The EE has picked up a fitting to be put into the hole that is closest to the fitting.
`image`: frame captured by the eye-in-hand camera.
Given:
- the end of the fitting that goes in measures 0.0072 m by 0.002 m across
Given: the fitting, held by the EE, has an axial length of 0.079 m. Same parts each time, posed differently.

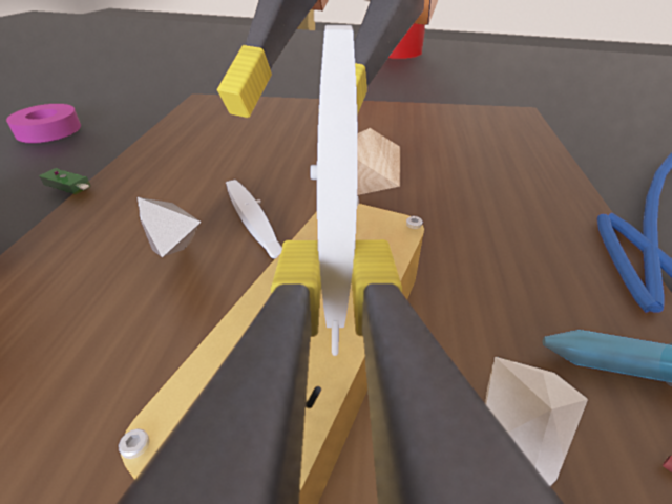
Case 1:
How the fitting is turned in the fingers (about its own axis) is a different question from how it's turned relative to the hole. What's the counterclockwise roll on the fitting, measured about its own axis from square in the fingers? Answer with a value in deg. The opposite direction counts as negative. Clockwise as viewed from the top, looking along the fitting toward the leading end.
0
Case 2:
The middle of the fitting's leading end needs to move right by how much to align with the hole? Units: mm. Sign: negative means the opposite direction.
-6
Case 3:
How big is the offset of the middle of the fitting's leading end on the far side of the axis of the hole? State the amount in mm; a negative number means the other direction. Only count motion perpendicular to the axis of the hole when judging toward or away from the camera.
8
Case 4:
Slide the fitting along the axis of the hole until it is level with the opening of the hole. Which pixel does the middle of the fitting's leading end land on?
(335, 370)

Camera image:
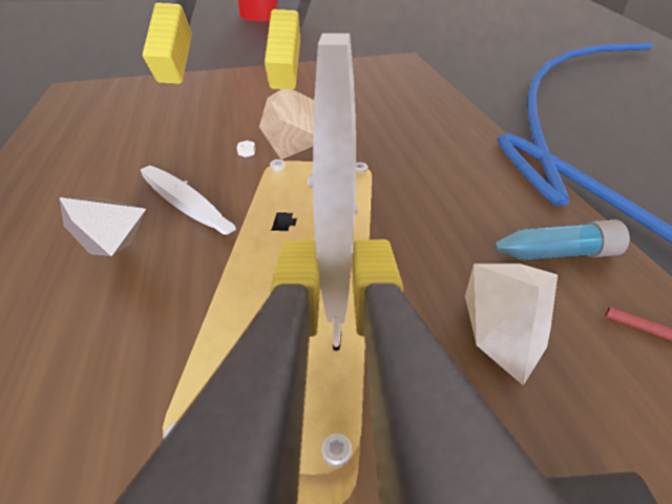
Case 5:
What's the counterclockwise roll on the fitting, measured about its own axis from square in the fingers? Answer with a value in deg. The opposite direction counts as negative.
-5
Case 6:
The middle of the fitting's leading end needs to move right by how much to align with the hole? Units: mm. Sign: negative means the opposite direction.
0
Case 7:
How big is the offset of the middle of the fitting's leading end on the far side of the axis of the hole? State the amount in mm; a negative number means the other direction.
0
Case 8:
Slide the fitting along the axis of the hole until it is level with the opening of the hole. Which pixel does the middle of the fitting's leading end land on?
(337, 340)

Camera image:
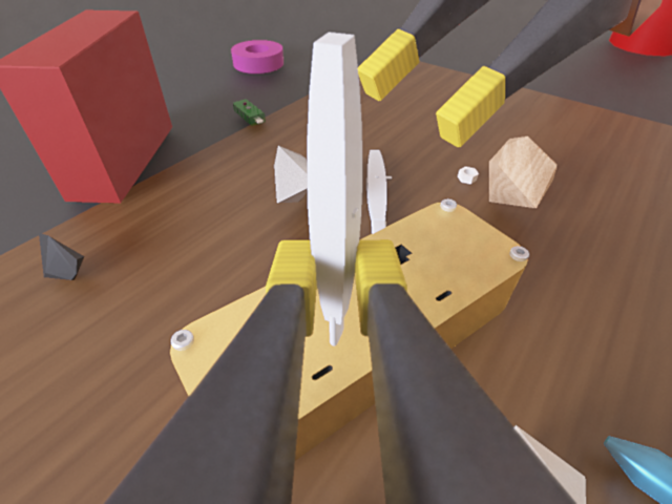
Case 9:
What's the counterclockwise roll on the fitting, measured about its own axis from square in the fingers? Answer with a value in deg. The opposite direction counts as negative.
-22
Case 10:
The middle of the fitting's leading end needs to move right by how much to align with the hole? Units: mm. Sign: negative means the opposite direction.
-4
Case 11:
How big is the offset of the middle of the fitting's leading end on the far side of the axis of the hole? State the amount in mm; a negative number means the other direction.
3
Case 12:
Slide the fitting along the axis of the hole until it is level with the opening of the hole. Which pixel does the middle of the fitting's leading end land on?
(336, 364)

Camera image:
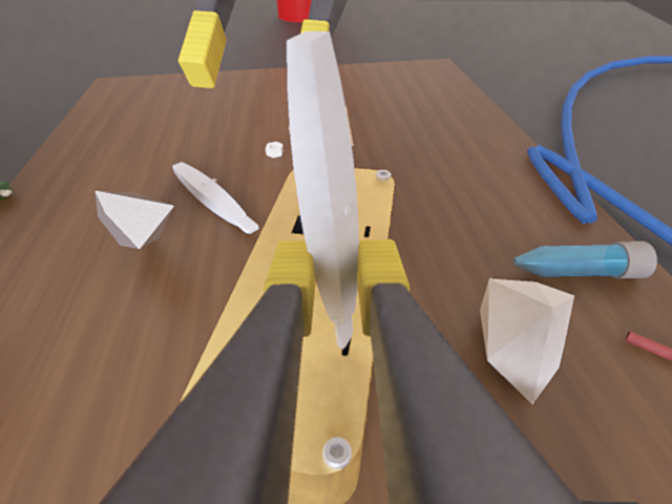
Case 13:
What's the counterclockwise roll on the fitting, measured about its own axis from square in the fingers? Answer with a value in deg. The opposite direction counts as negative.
-30
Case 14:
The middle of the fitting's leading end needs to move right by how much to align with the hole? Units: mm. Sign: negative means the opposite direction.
0
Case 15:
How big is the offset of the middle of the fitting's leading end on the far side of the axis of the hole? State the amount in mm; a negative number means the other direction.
-2
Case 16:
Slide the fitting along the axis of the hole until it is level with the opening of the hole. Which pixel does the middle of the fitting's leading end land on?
(345, 350)

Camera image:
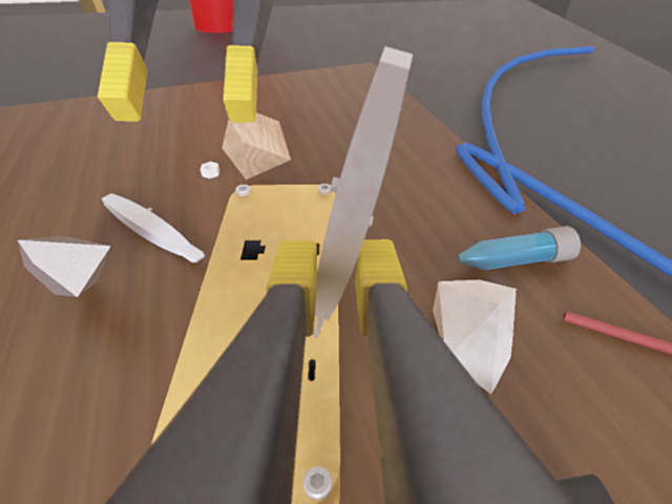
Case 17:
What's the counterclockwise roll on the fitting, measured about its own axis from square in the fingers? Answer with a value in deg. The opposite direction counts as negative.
-13
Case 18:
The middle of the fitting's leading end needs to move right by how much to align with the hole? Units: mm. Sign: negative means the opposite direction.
-2
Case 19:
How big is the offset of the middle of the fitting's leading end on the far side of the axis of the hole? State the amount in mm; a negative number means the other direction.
7
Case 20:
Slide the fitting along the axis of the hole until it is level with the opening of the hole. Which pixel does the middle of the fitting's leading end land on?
(318, 350)

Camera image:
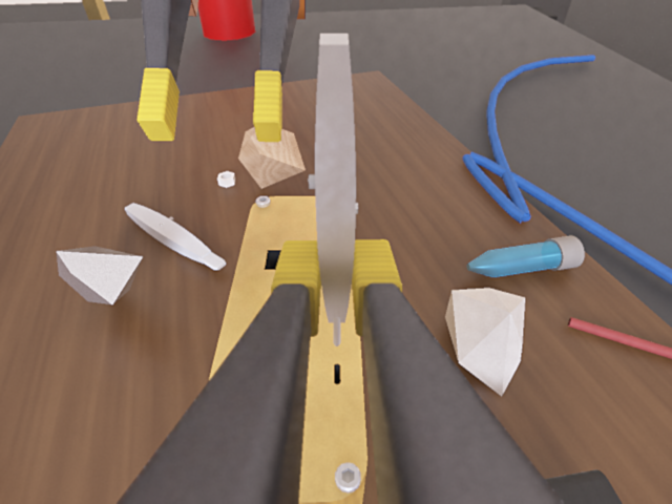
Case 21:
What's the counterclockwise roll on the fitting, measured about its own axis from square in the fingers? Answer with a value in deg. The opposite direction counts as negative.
0
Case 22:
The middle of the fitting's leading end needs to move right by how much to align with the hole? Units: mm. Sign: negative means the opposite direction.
0
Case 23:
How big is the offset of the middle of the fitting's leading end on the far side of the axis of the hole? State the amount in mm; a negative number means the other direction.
0
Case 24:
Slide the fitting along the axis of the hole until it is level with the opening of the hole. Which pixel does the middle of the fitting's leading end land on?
(337, 373)
